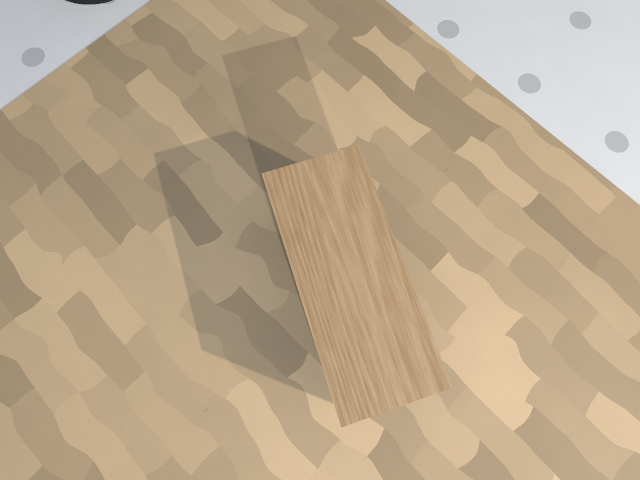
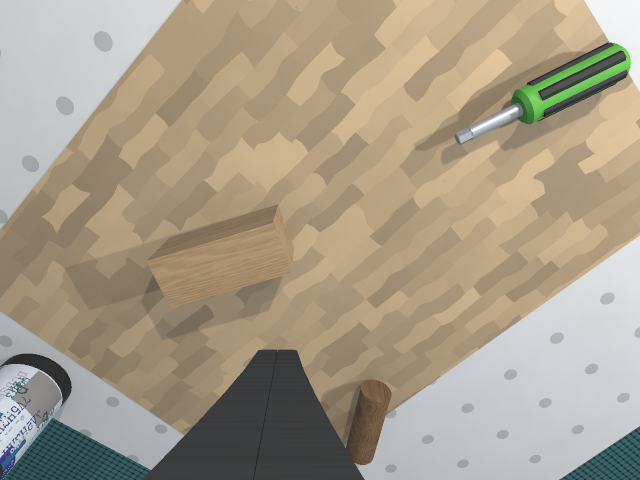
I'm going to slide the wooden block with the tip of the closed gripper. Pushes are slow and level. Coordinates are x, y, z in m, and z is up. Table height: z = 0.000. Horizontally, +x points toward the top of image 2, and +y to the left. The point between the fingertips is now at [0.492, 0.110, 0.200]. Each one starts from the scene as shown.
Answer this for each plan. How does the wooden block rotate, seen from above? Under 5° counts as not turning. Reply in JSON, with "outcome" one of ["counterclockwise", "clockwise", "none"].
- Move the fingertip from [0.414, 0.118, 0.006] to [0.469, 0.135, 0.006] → {"outcome": "counterclockwise"}
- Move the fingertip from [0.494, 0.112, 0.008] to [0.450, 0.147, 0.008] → {"outcome": "clockwise"}
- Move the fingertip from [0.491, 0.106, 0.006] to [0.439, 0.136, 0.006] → {"outcome": "clockwise"}
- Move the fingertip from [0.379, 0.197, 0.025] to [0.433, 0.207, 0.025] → {"outcome": "clockwise"}
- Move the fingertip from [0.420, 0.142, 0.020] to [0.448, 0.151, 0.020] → {"outcome": "counterclockwise"}
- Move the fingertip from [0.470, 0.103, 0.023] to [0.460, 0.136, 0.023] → {"outcome": "none"}
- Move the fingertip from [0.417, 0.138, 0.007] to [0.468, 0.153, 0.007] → {"outcome": "counterclockwise"}
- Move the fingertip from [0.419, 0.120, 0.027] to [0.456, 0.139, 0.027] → {"outcome": "counterclockwise"}
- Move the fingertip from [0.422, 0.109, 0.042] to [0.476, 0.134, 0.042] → {"outcome": "counterclockwise"}
